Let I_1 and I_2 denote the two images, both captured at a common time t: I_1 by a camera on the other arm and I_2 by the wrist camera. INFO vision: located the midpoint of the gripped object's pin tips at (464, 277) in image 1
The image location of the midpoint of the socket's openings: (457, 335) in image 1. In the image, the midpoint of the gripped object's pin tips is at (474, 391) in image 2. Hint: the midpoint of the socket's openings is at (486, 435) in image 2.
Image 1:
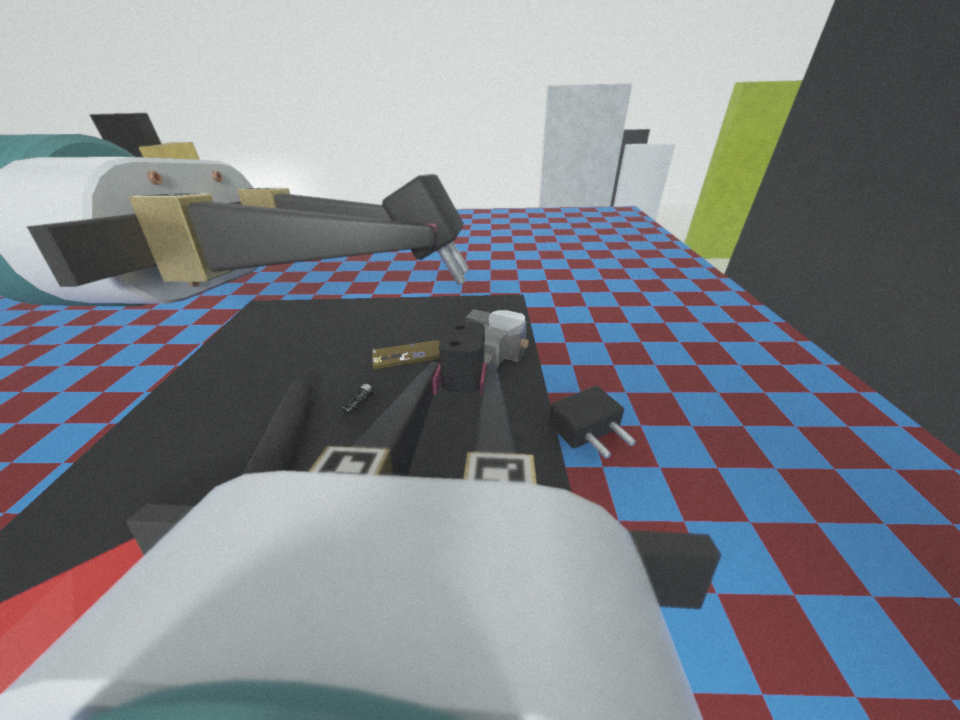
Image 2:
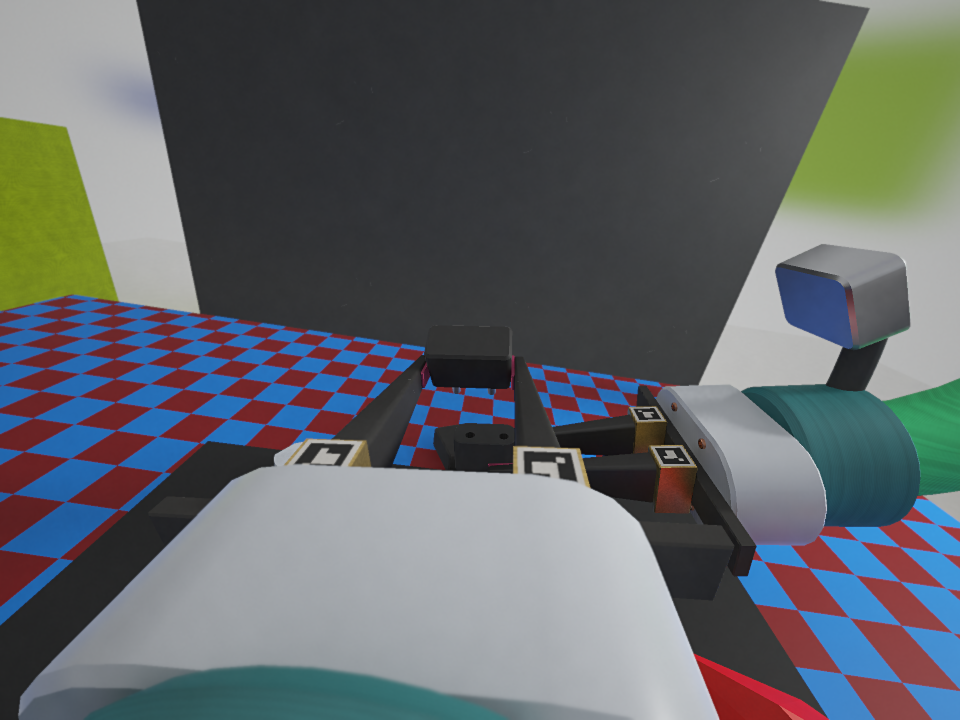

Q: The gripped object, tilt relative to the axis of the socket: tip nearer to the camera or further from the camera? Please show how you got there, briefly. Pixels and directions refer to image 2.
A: If it were straight, the gripped object would be seen about 61° from end-on
It's seen about 32° from end-on
Its back end leans 61 - 32 = 29° nearer to the camera, so its tip points further from the camera
Answer: Further

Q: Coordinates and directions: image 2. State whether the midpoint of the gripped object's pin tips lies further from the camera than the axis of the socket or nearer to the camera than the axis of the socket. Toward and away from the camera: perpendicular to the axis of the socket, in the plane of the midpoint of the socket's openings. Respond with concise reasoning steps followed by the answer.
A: Image 2: tip at (474, 391), socket at (486, 435)
Image 1: tip at (464, 277), socket at (457, 335)
Let g be the gap along the axis, d the offset away from image 2's camera, and s the offset to the right in image 2
s ≈ -6.3 mm
In image 2 it looks 23.4 mm out along the axis: 0.81 g + 0.58 d + 0.01 s = 23.4
In image 1 it looks 3.9 mm across the axis (right is positive): 1.0 d - 0.02 s = 3.9
Solving: g = 26.3 mm, d = 3.8 mm
Answer: Further
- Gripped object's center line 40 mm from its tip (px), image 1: (414, 193)
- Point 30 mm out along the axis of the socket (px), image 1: (455, 272)
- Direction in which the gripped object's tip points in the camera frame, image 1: [0.49, 0.78, 0.39]
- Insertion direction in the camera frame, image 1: [0.00, 0.89, 0.46]
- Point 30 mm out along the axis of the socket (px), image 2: (486, 388)
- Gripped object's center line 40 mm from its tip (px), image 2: (469, 345)
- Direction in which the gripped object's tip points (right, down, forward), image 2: [0.04, 0.59, 0.80]
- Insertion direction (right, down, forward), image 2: [0.02, 0.91, 0.41]
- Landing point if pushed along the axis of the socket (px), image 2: (475, 432)
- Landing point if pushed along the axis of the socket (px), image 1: (465, 330)

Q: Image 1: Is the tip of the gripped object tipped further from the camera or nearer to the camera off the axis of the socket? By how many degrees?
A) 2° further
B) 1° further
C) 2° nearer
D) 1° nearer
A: C

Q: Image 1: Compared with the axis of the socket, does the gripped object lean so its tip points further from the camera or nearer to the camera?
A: Nearer
